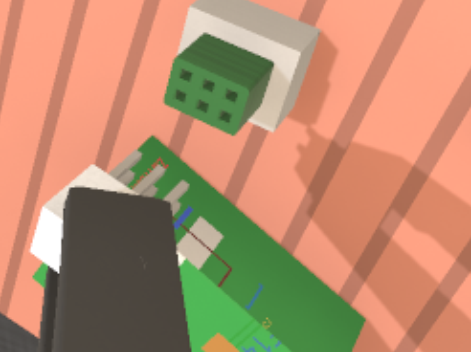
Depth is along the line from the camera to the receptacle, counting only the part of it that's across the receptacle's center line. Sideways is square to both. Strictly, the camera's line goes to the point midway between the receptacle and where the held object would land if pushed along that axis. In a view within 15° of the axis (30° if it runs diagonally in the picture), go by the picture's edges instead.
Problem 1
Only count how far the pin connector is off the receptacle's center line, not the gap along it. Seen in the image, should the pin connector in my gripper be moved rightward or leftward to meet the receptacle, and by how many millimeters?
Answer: Leftward, 4.4 mm
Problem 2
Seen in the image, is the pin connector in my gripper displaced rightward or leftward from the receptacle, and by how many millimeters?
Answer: Rightward, 4.4 mm
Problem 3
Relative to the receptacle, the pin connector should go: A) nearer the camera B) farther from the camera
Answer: A
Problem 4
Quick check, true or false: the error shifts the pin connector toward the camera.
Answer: False
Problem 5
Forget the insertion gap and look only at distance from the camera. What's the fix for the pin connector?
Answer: Move it toward the camera.
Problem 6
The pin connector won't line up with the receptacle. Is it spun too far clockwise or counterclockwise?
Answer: It's spun 6° too far clockwise.
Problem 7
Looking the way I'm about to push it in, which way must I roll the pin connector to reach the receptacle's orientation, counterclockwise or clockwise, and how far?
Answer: Counterclockwise, 6°.
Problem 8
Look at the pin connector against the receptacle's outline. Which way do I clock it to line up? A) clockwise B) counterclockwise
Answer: B
